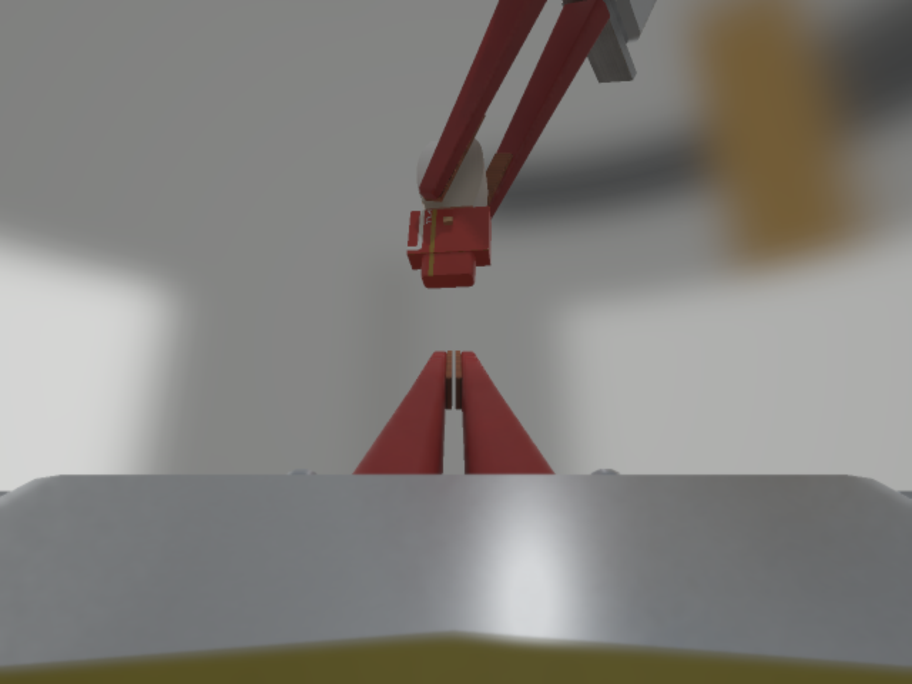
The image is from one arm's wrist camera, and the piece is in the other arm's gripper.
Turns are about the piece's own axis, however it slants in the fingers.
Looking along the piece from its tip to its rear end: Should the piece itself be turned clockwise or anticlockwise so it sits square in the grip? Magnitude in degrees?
Anticlockwise, 23.0 degrees
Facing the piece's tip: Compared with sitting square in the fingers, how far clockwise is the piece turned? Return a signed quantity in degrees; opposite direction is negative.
23.0
